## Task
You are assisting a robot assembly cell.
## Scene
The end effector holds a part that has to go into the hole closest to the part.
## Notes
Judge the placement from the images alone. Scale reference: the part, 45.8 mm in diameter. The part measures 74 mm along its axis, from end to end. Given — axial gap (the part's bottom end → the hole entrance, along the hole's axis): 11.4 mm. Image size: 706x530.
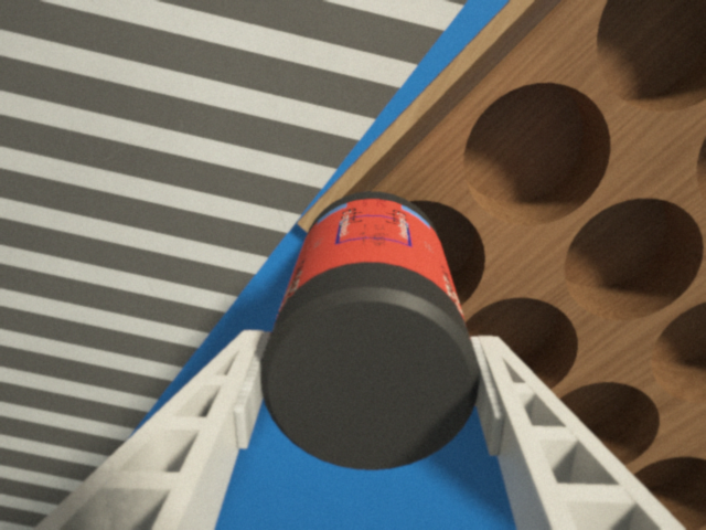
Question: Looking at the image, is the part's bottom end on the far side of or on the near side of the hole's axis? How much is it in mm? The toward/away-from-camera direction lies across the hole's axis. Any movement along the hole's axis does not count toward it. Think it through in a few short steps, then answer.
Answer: Leading end at [372, 256], hole at [419, 263]
Gap along the axis ≈ 11.4 mm
Pushed straight in, it lands at [373, 243]
Its miss has a component of 21.0 px to the near side
Scale that way ≈ 2.58 px/mm
Offset = 21.0 / 2.58 = 8.1 mm
Answer: 8.1 mm to the near side
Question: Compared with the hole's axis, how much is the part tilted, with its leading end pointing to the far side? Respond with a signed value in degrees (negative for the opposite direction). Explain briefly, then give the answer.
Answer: If it were straight, the part would be seen about 24° from end-on
It's seen about 22° from end-on
Its rear end leans 24 - 22 = 2° to the near side, so its leading end points to the far side
Answer: 2
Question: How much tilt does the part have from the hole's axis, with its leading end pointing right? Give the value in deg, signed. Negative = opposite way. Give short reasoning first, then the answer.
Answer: Leading end at [372, 256]
50 mm back along its center line: [370, 331]
If it were straight, that would be at [365, 336]
The difference has a component of 4.9 px right
At about 4.02 px/mm, that's 4.9 / 4.02 = 1.2 mm
Its rear end leans asin(1.2 / 50) = 1° that way, so its leading end points left
Answer: -1
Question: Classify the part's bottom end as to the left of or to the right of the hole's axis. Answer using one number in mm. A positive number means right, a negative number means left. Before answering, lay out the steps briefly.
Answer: Leading end at [372, 256], hole at [419, 263]
Gap along the axis ≈ 11.4 mm
Pushed straight in, it lands at [373, 243]
Its miss has a component of 45.5 px left
Scale that way ≈ 2.81 px/mm
Offset = 45.5 / 2.81 = 16.2 mm
Answer: -16.2
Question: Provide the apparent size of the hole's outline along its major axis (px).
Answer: 131
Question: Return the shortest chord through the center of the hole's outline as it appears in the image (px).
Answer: 119
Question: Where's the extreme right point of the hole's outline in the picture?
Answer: [485, 261]
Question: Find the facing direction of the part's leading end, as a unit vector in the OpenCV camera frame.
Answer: [0.02, -0.39, 0.92]
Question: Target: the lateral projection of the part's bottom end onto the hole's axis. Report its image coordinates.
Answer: [420, 277]
